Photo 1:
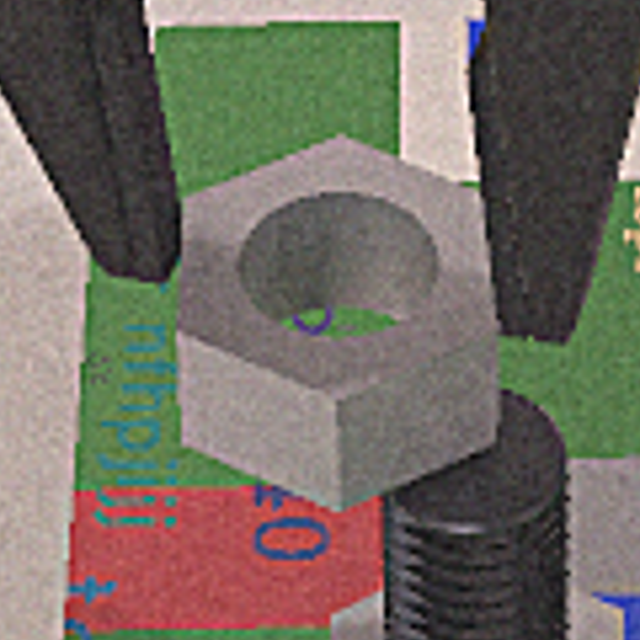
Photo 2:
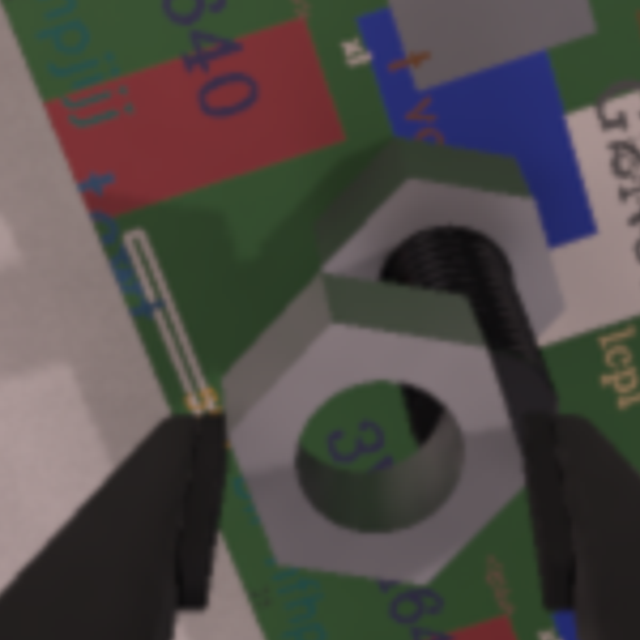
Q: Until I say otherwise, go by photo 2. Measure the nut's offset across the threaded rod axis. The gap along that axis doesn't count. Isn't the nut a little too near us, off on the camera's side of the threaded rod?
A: Yes
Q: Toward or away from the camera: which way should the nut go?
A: Away from the camera
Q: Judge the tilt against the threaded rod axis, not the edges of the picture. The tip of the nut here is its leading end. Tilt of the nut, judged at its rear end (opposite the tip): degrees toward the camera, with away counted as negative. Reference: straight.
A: 3.6°
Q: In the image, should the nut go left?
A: No
